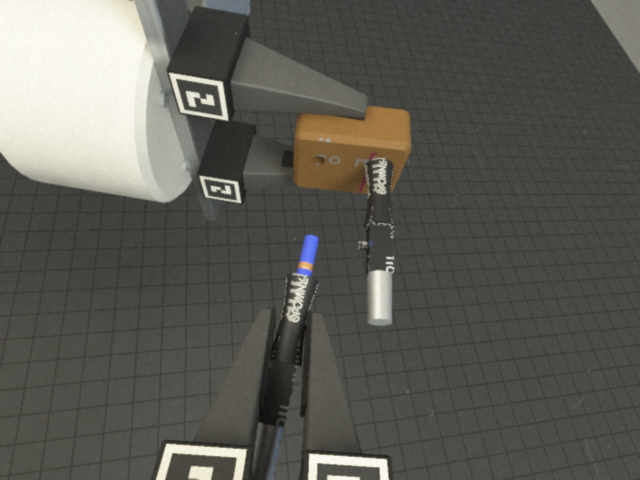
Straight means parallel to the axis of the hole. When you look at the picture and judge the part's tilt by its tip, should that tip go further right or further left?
The tip should go further left.
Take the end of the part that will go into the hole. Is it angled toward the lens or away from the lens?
Toward the lens
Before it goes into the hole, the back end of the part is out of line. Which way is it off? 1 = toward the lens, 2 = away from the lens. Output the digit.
2
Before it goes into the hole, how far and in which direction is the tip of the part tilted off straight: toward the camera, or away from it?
7.5° toward the camera
